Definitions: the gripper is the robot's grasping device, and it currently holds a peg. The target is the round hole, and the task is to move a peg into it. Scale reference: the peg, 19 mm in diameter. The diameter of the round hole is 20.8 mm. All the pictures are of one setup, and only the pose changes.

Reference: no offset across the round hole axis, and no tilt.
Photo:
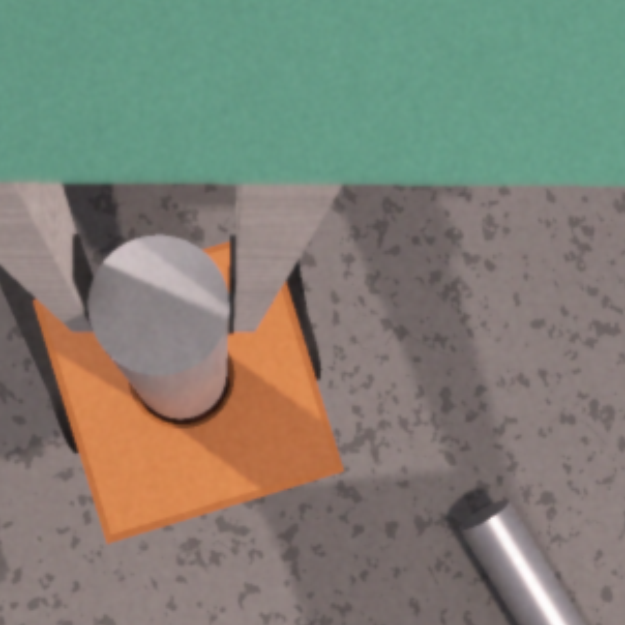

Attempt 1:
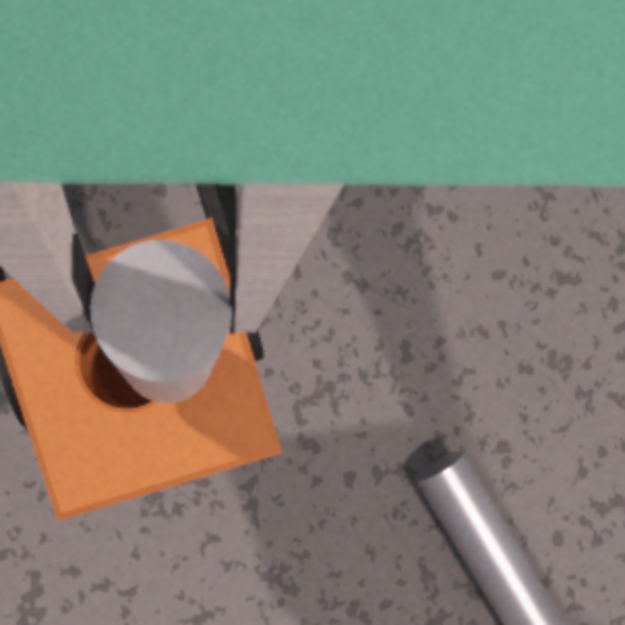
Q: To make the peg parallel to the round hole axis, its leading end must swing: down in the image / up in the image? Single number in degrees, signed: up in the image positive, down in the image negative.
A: 3
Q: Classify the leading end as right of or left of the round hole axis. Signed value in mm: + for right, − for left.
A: 9.8
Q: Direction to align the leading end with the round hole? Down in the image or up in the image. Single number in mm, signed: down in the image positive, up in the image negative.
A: 0.4
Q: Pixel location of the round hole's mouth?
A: (126, 361)
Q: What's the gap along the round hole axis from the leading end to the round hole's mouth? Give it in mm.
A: Unclear from nearly end-on: about 10 to 33 mm. A look from the side would help.

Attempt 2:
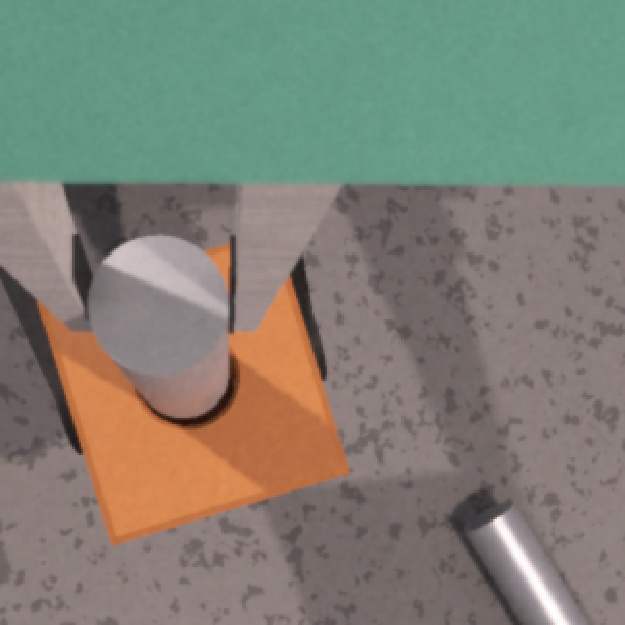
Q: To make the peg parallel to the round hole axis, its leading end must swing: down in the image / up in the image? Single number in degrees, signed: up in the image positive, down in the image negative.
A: 0
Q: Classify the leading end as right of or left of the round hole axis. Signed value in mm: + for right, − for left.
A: -0.6
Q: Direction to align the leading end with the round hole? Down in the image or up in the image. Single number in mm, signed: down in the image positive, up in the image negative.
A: 0.4
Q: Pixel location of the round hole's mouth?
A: (186, 376)
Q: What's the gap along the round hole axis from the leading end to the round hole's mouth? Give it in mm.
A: Unclear from nearly end-on: about 0 to 22 mm. A look from the side would help.

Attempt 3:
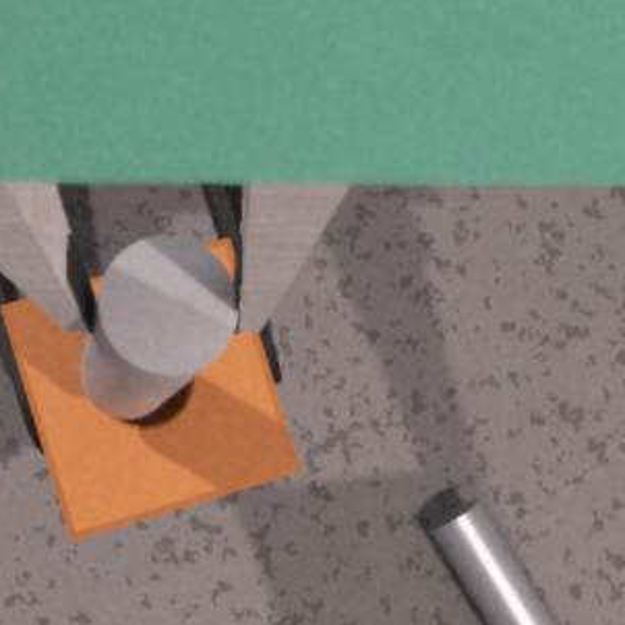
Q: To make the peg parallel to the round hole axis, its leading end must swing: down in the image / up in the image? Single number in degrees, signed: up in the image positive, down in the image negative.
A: 0
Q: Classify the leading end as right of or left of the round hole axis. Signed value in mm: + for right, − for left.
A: -2.6
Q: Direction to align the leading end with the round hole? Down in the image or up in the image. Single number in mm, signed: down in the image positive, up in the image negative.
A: -0.4
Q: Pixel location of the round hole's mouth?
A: (143, 378)
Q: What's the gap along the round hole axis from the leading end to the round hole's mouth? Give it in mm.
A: Unclear from nearly end-on: about 9 to 32 mm. A look from the side would help.

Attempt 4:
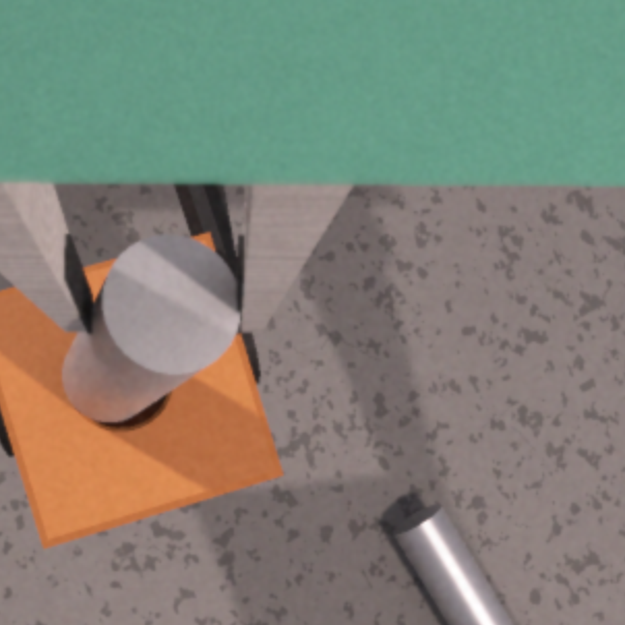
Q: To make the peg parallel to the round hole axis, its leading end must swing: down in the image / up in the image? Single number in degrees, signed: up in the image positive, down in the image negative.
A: 1
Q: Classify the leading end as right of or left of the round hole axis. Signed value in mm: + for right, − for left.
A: -2.2
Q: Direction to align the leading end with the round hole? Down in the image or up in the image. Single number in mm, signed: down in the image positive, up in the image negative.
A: -0.1
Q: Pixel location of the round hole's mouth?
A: (119, 378)
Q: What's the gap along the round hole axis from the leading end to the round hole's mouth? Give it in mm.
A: Unclear from nearly end-on: about 0 to 22 mm. A look from the side would help.

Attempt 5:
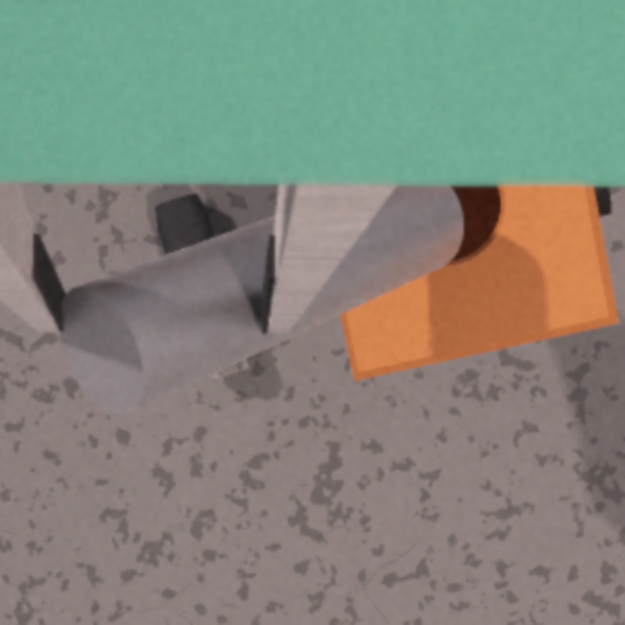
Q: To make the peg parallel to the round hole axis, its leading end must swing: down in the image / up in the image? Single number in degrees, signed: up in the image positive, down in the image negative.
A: -17
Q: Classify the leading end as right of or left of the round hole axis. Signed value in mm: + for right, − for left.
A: -2.9
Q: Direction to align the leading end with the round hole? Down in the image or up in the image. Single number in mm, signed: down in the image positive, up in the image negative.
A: -3.6
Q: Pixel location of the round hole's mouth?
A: (446, 207)
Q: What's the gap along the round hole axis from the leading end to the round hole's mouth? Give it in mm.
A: Unclear from nearly end-on: about 12 to 34 mm. A look from the side would help.

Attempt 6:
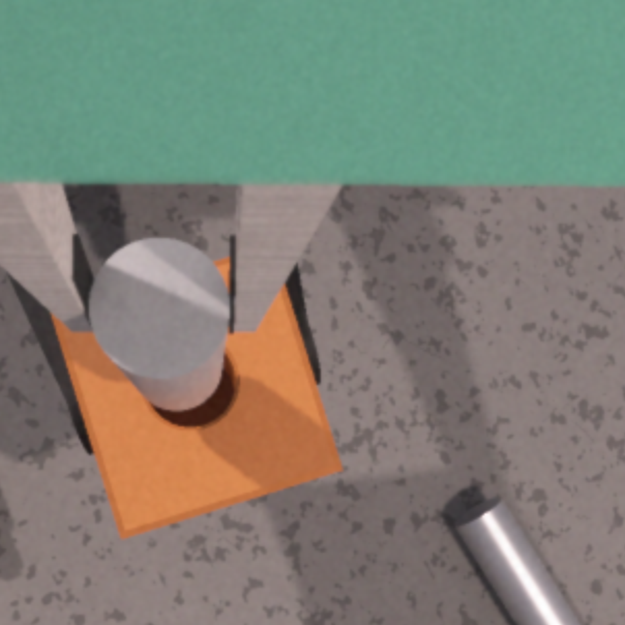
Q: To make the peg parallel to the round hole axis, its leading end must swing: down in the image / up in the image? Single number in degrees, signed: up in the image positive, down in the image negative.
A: -2
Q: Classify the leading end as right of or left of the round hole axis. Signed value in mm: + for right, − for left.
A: -2.2
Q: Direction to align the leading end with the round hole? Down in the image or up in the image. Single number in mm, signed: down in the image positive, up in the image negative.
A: 1.2
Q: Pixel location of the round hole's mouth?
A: (189, 381)
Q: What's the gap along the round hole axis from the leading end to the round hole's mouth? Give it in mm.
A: Unclear from nearly end-on: about 14 to 38 mm. A look from the side would help.

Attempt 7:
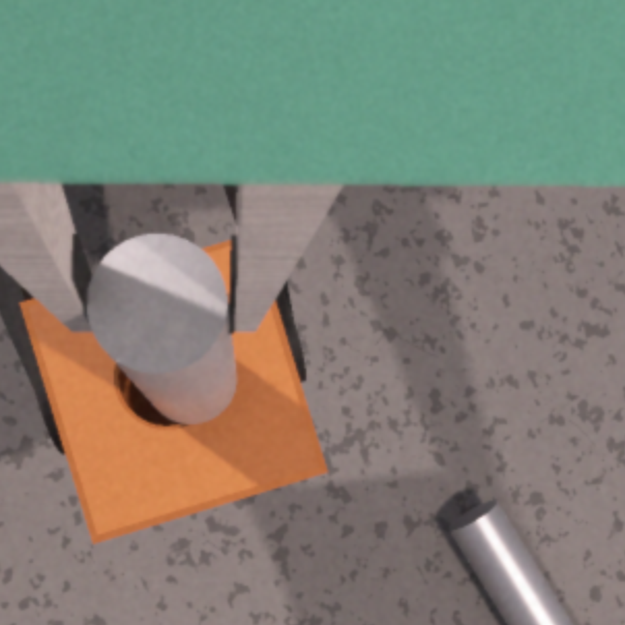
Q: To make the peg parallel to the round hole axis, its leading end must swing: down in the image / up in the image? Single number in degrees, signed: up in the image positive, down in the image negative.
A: 1
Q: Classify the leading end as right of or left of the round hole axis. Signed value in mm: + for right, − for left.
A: 5.4
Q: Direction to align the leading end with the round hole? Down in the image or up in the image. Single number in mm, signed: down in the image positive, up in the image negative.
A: -1.0
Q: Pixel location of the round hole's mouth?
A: (166, 377)
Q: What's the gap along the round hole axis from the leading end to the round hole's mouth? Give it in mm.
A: Unclear from nearly end-on: about 2 to 25 mm. A look from the side would help.
